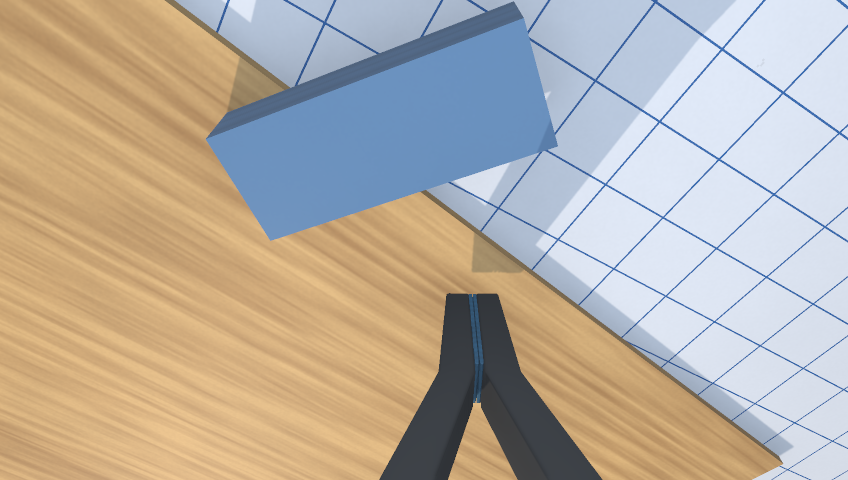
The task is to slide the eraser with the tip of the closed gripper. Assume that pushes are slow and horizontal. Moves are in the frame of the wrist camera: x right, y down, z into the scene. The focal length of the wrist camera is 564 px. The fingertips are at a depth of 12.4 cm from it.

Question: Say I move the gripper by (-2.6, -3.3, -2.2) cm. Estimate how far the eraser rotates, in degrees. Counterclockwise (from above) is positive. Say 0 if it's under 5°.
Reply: -28
